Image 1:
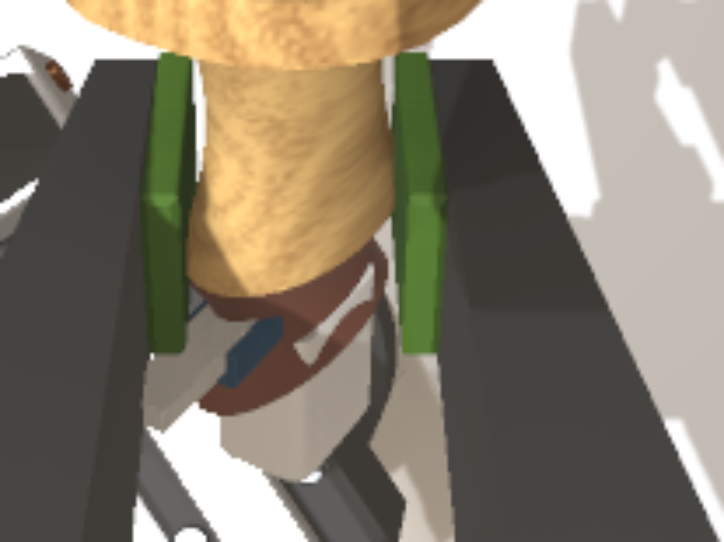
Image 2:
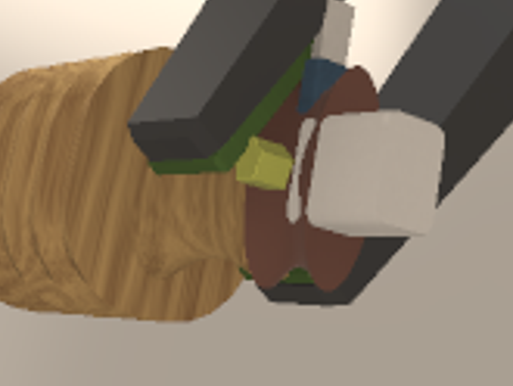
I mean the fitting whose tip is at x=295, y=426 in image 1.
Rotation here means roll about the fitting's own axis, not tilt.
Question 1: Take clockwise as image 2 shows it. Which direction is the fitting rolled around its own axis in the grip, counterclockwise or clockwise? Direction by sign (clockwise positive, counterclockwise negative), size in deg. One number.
-31
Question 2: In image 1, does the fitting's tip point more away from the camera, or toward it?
away
